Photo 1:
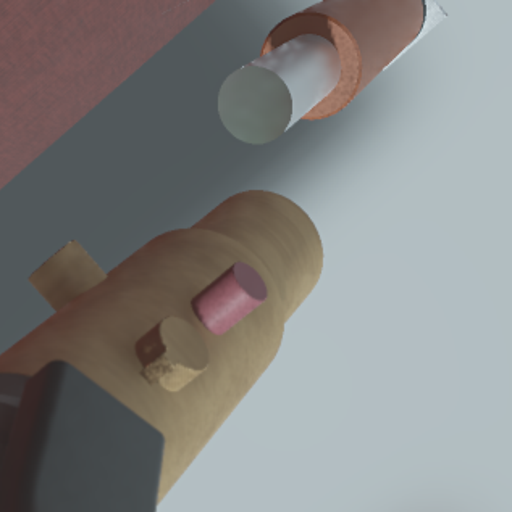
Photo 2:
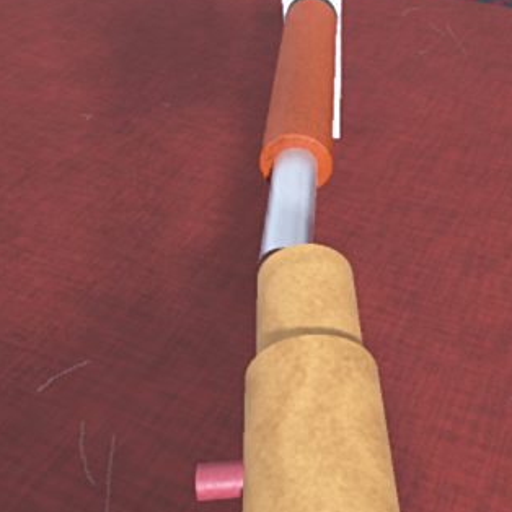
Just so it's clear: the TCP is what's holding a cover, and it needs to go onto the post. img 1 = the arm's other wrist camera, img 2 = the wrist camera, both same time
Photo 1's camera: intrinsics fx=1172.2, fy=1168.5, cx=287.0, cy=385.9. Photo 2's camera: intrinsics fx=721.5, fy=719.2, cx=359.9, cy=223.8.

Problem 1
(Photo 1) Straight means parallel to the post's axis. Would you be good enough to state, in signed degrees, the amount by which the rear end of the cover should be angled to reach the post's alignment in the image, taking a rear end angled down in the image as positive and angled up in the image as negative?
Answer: -3°
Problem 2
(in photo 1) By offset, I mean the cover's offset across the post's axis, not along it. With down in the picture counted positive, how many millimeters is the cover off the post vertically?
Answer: 17 mm
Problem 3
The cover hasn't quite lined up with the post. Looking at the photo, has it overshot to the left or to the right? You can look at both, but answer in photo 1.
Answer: It has overshot to the right.
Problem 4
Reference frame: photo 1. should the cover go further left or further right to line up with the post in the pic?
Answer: further left
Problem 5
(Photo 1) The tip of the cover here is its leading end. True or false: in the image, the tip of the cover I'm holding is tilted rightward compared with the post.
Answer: True
